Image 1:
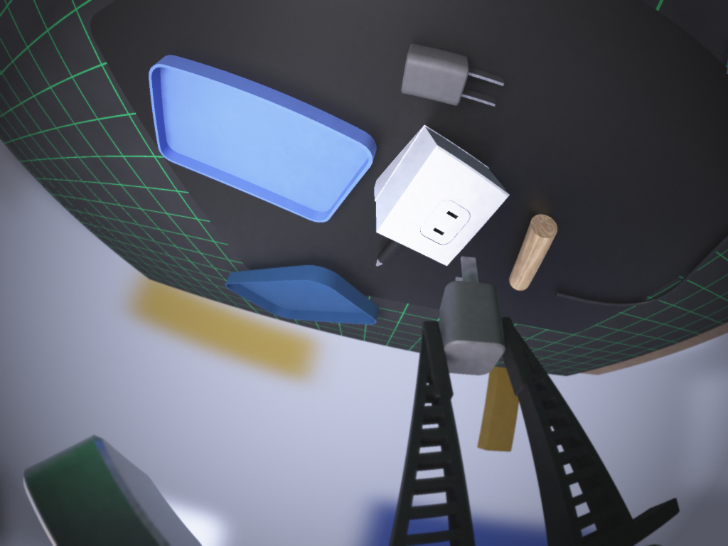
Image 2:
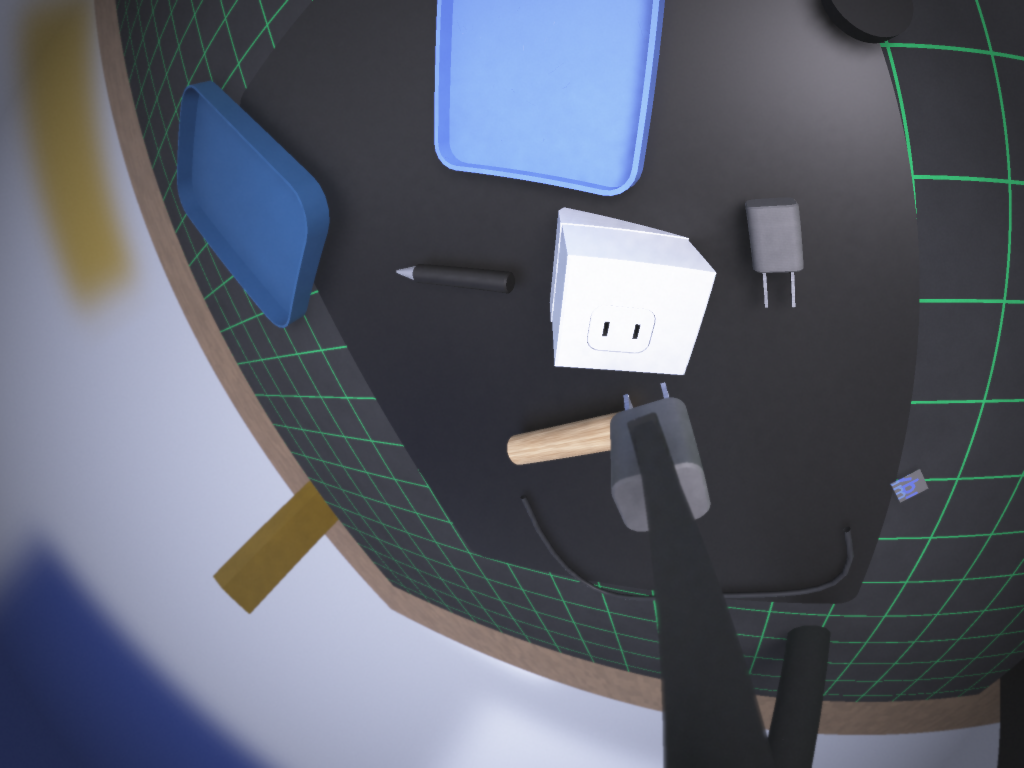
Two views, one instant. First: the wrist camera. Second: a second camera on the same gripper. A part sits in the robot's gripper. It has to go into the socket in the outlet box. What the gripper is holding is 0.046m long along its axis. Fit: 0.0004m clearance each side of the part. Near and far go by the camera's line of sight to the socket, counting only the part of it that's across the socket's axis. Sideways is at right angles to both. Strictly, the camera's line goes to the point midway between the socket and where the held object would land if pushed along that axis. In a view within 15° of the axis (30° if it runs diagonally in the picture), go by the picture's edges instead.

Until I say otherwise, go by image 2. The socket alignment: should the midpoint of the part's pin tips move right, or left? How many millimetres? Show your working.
Leading end at [646, 395], socket at [621, 330]
Gap along the axis ≈ 39.8 mm
Pushed straight in, it lands at [626, 330]
Its miss has a component of 5.1 px right
Scale that way ≈ 2.47 px/mm
Offset = 5.1 / 2.47 = 2.1 mm
=> 2.1 mm left
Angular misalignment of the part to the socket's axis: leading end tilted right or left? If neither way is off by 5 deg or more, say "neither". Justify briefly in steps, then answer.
Leading end at [646, 395]
10 mm back along its center line: [649, 413]
If it were straight, that would be at [652, 417]
The difference has a component of 2.0 px left
At about 3.21 px/mm, that's 2.0 / 3.21 = 0.6 mm
Its back end leans asin(0.6 / 10) = 3° that way, so its leading end points right
=> neither
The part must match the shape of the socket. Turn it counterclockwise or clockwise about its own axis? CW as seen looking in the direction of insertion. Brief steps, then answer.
Across its leading end, its midline runs from [626, 402] to [667, 389]
Matched to the socket, that would run from [625, 392] to [667, 398]
So it's rolled about 29° counterclockwise
=> clockwise
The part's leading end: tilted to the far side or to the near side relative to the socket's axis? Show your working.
If it were straight, the part would be seen about 43° from end-on
It's seen about 34° from end-on
Its back end leans 43 - 34 = 9° to the near side, so its leading end points to the far side
=> far side
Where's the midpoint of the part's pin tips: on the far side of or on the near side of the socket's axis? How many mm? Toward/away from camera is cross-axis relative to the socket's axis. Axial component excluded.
0.9 mm to the far side
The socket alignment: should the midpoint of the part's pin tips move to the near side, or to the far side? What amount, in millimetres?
0.9 mm to the near side
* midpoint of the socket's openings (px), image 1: [445, 223]
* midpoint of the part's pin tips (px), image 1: [465, 268]
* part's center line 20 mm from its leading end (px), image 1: [467, 303]
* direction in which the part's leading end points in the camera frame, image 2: [0.17, -0.53, 0.83]
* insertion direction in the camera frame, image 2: [0.05, -0.63, 0.77]
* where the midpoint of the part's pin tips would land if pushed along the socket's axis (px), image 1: [447, 220]
